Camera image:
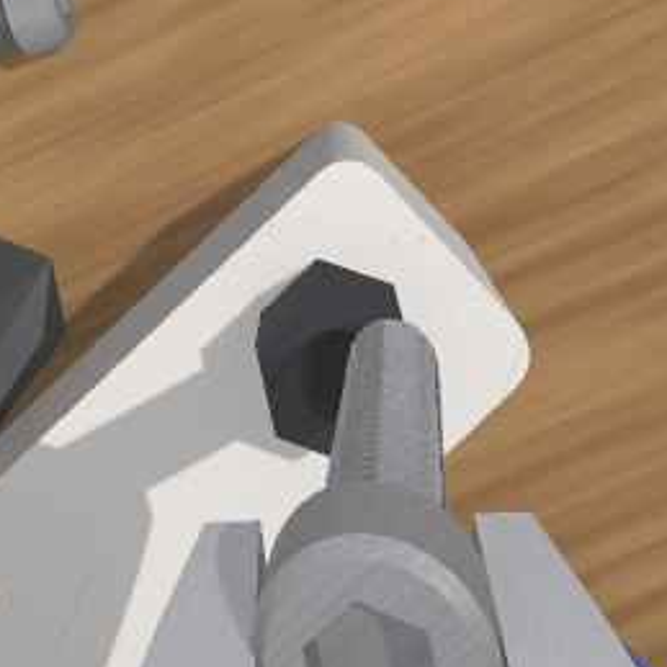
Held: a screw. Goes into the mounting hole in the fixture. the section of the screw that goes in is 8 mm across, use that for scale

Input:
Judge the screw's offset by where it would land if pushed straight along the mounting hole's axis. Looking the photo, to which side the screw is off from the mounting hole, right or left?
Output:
Right
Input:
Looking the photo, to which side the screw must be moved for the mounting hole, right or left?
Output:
Left
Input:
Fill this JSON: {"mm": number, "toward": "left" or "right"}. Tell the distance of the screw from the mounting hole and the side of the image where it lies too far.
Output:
{"mm": 5.2, "toward": "right"}
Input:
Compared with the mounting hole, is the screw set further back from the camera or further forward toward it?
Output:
Further forward
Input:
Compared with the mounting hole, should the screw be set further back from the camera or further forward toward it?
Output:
Further back
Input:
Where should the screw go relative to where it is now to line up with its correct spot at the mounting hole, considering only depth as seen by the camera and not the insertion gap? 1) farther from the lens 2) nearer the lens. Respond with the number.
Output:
1
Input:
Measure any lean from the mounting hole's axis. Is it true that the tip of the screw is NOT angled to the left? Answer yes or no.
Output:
yes
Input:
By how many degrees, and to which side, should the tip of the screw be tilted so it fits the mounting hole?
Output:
6° to the left
